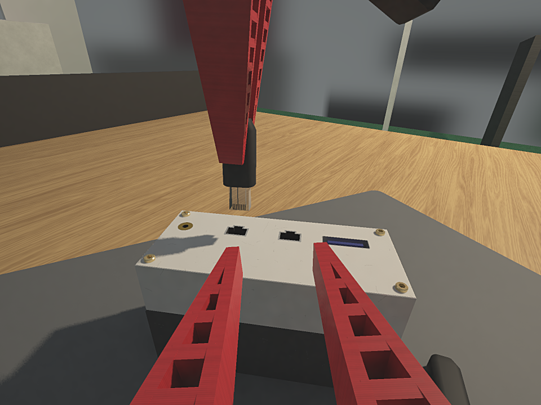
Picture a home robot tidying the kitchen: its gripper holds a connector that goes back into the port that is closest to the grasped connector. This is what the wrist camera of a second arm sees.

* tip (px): (240, 208)
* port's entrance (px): (236, 231)
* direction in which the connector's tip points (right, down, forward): [-0.02, 0.94, 0.33]
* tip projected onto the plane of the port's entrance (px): (241, 233)
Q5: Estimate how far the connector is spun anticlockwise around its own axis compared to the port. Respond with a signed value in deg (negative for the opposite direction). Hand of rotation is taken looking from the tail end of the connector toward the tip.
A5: 1
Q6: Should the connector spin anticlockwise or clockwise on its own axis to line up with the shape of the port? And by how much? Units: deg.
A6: clockwise, 1°
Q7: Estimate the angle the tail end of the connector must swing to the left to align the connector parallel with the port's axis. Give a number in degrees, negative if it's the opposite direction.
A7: 1
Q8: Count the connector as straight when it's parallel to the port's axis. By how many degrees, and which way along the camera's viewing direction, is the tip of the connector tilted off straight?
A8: 9° toward the camera
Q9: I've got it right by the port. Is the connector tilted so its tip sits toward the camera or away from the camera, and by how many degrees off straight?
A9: Tip toward the camera, 9°
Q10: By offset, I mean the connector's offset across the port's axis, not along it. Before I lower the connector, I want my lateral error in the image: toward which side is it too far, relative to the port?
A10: The right.
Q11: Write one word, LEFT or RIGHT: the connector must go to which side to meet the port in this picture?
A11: LEFT
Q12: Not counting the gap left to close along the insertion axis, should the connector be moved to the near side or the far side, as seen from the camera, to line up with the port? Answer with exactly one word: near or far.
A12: far
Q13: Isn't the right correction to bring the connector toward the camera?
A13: No
